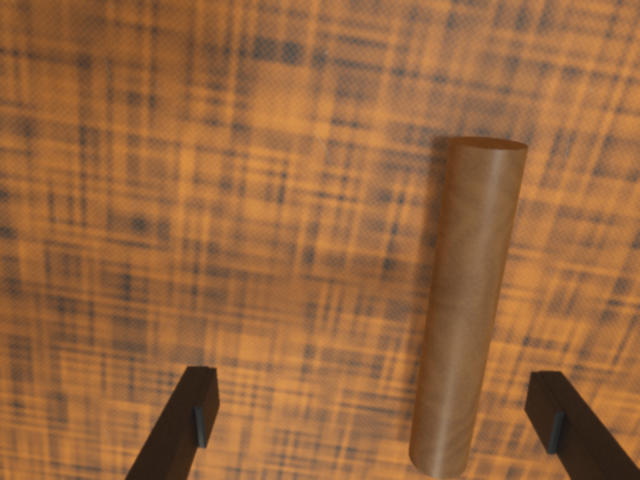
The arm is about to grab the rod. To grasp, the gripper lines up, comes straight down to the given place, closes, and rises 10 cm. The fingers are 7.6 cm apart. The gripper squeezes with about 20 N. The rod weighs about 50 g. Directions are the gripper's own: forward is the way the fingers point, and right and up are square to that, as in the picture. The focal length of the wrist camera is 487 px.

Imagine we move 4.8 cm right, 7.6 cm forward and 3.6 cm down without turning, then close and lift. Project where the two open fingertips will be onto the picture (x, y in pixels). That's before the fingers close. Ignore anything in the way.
(379, 341) and (562, 343)

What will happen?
It's held firmly, and lifts cleanly.

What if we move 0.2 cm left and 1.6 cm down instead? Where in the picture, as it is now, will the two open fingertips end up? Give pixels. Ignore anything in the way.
(214, 436) and (507, 441)

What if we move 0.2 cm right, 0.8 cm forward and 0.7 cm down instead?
(235, 386) and (518, 390)
